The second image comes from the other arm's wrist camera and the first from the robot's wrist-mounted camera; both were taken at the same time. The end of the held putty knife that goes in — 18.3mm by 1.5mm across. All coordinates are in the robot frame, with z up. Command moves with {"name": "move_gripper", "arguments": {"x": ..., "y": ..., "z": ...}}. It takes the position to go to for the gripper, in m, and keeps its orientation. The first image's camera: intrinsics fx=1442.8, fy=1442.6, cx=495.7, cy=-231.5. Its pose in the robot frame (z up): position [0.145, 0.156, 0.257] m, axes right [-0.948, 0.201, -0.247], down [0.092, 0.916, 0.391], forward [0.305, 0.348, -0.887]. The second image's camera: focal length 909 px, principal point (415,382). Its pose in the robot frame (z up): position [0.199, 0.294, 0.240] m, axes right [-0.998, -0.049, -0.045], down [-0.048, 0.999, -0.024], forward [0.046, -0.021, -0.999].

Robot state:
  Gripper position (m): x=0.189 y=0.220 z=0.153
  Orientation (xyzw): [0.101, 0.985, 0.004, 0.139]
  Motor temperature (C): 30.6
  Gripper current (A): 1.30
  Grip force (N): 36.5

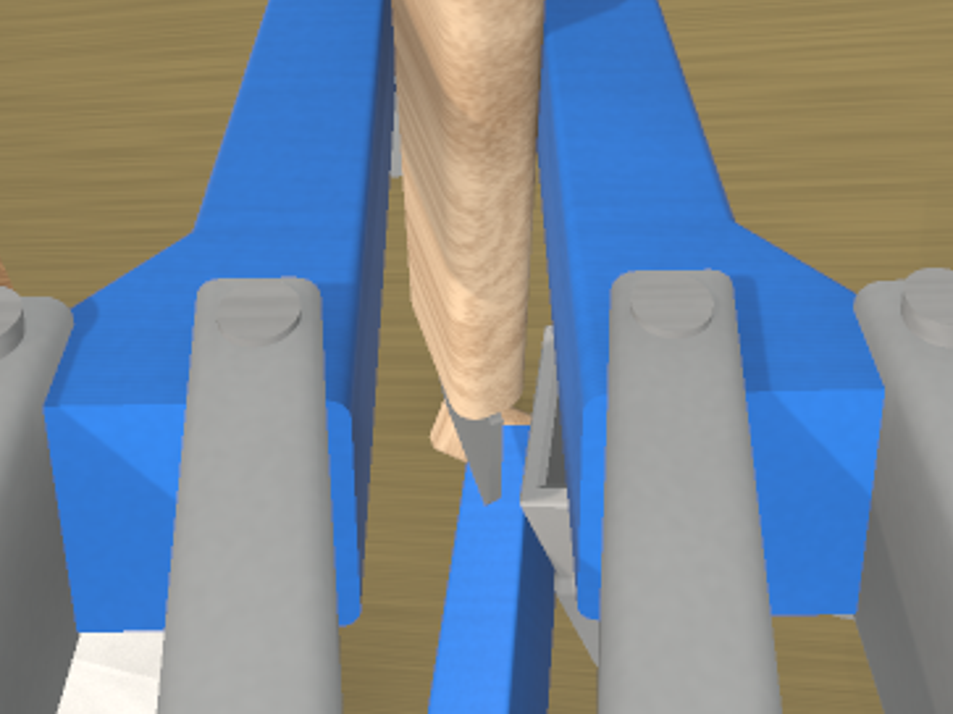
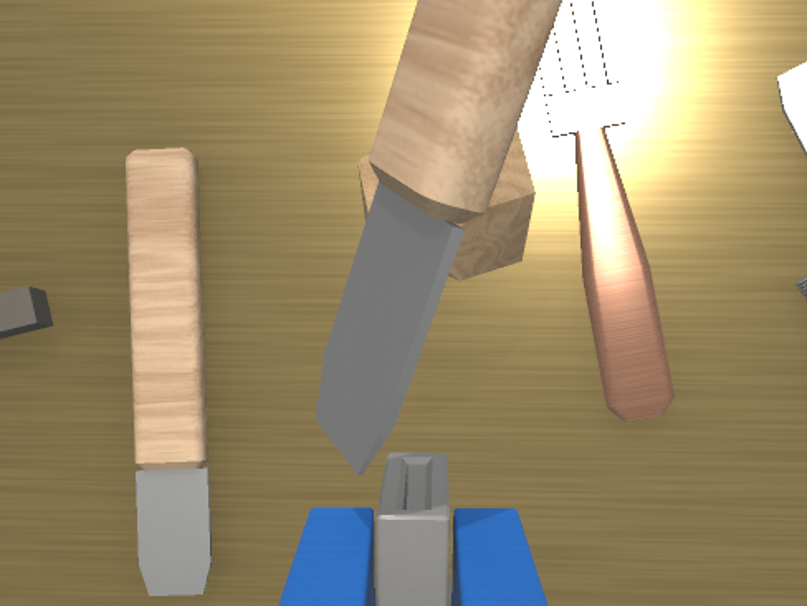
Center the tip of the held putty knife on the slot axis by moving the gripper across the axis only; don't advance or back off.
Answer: {"name": "move_gripper", "arguments": {"x": 0.180, "y": 0.217, "z": 0.143}}
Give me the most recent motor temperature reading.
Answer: 30.6 C
